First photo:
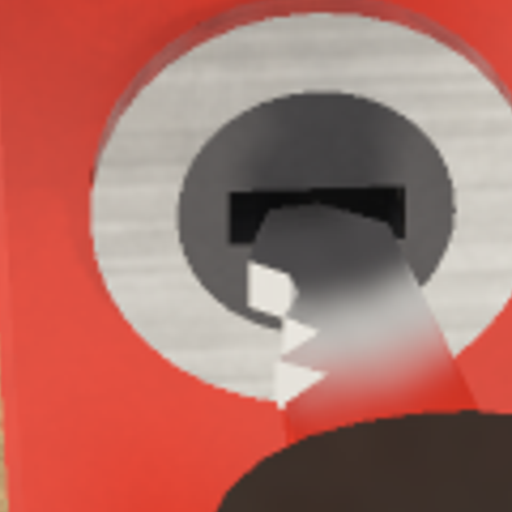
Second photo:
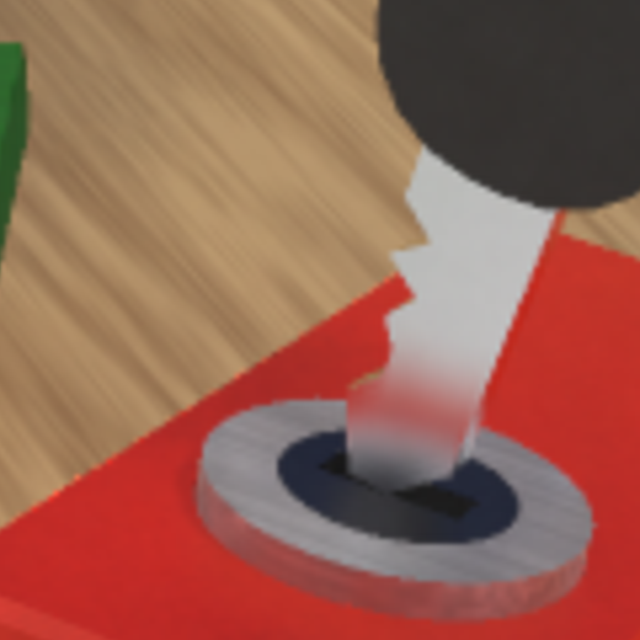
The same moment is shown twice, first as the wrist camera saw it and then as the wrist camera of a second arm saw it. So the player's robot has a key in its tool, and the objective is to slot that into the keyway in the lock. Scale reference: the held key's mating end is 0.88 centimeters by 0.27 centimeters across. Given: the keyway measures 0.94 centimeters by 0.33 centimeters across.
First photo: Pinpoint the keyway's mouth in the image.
(316, 215)
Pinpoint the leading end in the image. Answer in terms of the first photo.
(294, 228)
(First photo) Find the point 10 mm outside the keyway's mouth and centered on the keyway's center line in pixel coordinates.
(328, 318)
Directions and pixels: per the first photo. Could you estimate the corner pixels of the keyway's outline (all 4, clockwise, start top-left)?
(227, 191), (405, 184), (404, 238), (228, 245)
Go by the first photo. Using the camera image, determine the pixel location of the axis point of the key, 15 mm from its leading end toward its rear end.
(361, 385)
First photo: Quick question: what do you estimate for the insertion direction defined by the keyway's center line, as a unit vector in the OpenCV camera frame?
[-0.10, -0.40, 0.91]
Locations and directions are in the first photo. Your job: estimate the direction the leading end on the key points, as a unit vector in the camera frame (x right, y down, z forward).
[-0.26, -0.39, 0.88]
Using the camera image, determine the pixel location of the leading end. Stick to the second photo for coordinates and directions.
(377, 476)
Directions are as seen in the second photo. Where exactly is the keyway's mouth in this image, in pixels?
(398, 485)
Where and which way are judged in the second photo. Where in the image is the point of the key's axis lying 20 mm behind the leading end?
(492, 185)
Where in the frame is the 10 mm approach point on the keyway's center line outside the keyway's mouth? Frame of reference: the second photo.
(430, 332)
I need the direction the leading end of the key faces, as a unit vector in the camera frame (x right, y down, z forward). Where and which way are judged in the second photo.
[-0.34, 0.88, 0.33]
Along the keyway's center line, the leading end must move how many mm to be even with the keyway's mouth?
0 mm
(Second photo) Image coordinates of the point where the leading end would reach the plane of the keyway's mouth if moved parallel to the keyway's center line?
(376, 481)
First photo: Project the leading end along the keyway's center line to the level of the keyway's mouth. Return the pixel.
(293, 224)
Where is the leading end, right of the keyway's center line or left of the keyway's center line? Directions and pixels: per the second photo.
left
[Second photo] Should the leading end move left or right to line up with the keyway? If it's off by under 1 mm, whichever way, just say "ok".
right
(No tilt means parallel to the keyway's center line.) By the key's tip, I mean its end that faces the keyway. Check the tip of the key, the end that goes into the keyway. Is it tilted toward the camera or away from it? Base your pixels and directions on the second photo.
Away from it
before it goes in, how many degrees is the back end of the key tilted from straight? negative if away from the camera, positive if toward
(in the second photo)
+3°
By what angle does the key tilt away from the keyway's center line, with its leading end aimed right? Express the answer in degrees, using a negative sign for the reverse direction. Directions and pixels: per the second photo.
-9
